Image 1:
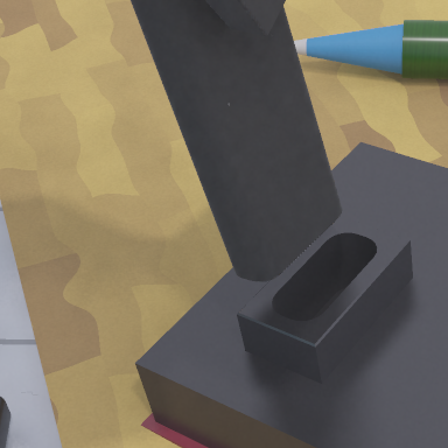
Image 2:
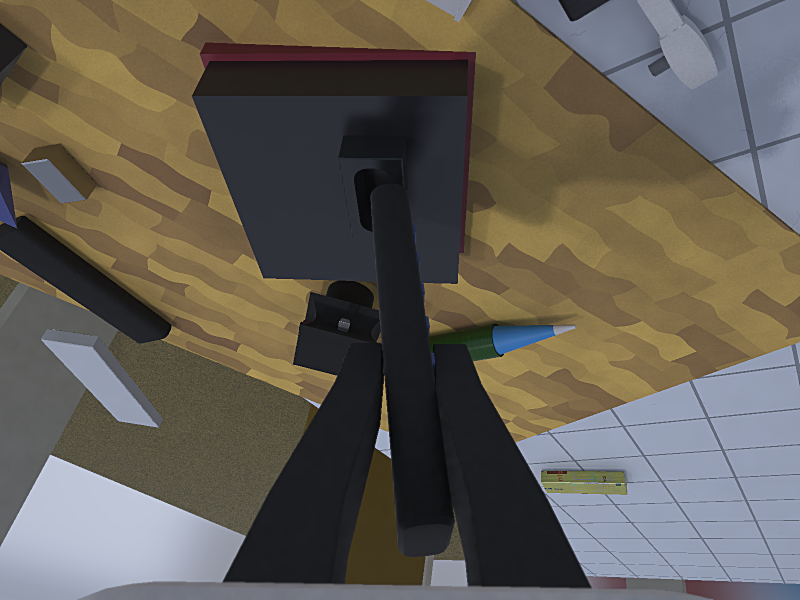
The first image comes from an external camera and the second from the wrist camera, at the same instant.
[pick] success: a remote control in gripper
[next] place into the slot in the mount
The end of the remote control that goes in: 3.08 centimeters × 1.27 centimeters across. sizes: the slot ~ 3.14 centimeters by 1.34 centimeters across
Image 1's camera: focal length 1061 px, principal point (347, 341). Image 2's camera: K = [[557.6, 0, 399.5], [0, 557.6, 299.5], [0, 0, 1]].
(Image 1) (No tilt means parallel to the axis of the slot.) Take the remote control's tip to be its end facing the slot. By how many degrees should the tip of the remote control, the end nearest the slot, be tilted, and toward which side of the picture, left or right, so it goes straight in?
7° to the left

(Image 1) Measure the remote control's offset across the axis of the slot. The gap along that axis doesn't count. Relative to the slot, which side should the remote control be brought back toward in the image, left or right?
Right

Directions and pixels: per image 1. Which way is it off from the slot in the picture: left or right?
Left

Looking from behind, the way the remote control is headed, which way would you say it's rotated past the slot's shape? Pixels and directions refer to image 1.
Clockwise.

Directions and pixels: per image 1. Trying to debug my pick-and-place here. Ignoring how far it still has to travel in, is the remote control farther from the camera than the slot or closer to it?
Farther

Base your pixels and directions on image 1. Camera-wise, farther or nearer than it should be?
Farther

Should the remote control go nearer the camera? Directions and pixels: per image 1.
Yes

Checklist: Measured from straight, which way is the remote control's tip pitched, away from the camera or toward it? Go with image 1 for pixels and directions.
The tip is pitched 6° toward the camera.

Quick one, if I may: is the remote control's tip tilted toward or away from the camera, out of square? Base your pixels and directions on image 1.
Toward
